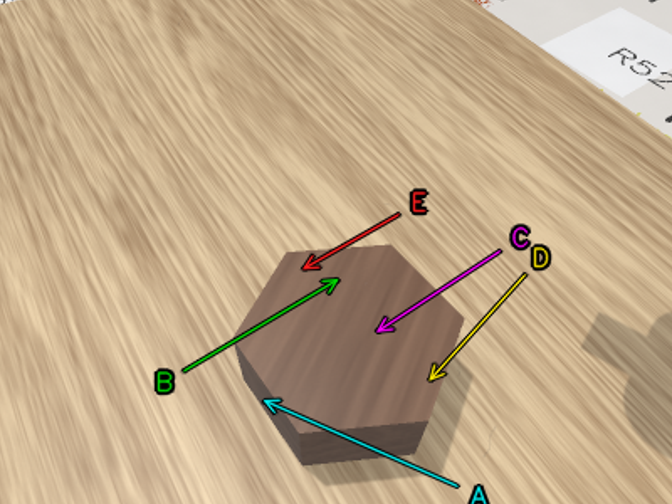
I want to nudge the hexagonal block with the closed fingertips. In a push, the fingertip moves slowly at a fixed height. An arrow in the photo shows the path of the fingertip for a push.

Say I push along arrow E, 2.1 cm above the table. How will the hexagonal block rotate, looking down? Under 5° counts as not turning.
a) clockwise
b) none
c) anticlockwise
c
